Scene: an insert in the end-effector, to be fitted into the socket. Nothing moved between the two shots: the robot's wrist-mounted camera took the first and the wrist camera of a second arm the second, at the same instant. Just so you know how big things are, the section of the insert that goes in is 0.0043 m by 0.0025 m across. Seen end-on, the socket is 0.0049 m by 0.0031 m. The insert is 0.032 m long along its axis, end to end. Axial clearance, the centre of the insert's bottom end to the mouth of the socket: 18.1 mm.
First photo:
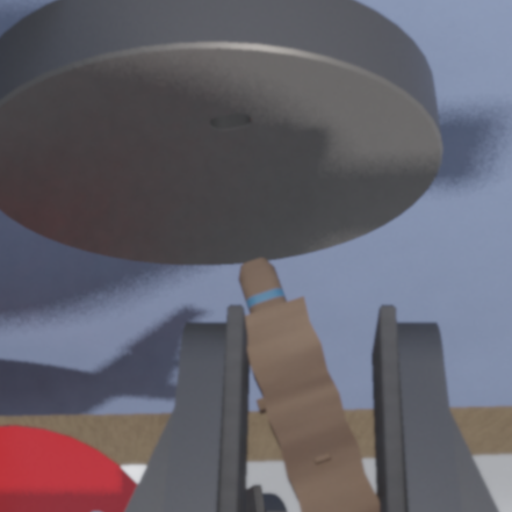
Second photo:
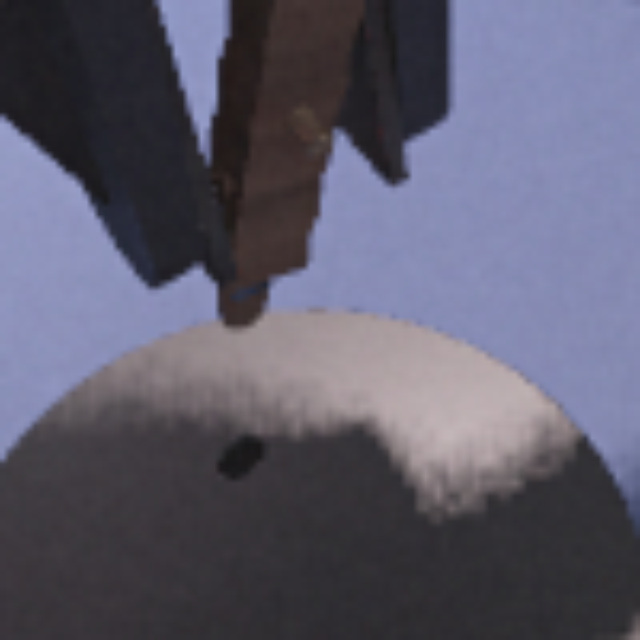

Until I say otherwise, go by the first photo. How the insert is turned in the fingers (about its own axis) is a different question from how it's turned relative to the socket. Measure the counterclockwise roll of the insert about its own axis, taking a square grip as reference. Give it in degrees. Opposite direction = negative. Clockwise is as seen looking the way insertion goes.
+1
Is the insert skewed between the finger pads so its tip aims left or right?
left
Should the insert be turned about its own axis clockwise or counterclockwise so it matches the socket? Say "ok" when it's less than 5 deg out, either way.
counterclockwise
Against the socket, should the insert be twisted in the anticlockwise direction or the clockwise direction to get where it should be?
anticlockwise
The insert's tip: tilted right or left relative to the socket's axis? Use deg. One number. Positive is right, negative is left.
-16
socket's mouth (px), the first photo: (230, 122)
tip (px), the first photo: (253, 263)
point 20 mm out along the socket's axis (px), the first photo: (236, 279)
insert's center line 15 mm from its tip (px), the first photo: (296, 388)
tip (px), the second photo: (239, 320)
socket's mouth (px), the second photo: (242, 456)
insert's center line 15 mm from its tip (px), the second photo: (266, 170)
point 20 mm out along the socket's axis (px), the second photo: (215, 316)
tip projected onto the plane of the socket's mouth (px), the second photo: (260, 447)
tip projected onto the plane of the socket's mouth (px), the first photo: (247, 121)
